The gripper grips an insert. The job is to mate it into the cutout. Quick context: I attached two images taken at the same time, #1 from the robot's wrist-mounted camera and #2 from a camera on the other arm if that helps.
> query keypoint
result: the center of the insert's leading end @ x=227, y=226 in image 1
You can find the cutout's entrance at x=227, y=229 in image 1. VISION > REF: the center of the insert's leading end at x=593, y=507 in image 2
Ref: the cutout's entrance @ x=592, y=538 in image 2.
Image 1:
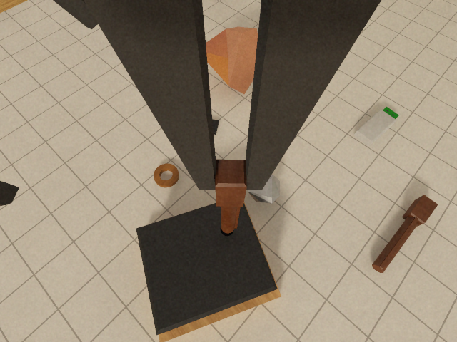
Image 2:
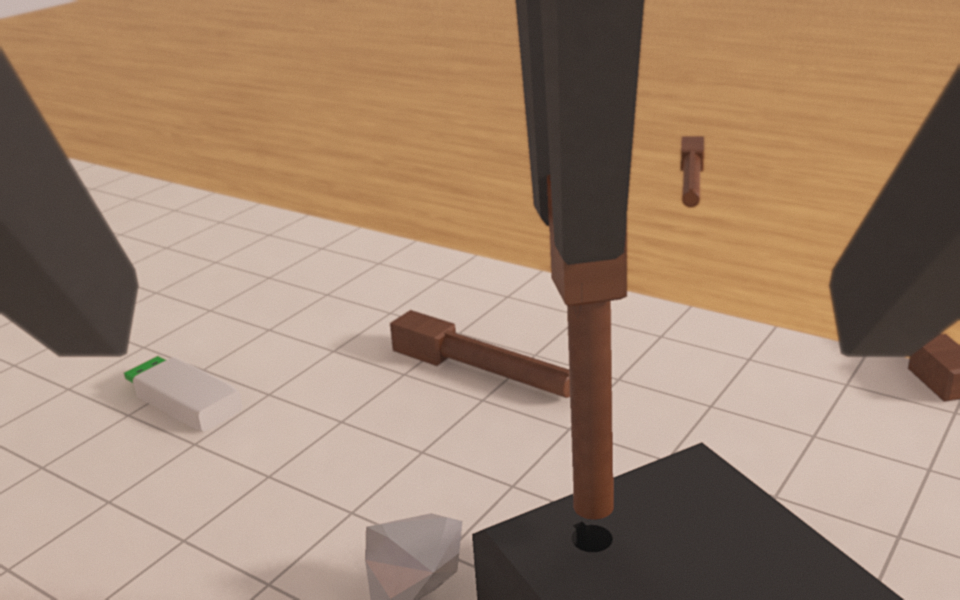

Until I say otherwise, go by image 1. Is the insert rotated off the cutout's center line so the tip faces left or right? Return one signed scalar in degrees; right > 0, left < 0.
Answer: -1

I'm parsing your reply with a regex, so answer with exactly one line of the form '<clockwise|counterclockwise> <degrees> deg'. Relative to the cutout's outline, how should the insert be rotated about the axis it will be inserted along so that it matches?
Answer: counterclockwise 19 deg

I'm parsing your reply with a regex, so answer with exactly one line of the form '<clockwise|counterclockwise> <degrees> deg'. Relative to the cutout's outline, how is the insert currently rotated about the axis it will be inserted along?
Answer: clockwise 19 deg

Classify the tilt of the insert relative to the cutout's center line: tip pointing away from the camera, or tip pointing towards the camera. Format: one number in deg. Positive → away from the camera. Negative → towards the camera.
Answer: 0

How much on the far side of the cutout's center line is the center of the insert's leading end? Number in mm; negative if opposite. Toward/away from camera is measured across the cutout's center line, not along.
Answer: -0.6
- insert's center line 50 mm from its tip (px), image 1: x=229, y=195
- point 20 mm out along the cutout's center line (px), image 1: x=226, y=219
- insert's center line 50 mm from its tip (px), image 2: x=588, y=294
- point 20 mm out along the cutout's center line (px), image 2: x=591, y=462
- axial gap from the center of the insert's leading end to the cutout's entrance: 7.7 mm
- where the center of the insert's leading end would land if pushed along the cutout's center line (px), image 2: x=593, y=536
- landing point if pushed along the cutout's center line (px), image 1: x=228, y=230

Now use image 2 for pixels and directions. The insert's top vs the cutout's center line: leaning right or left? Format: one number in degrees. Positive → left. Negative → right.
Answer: 1

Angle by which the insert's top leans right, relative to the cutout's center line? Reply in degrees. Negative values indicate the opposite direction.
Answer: -1
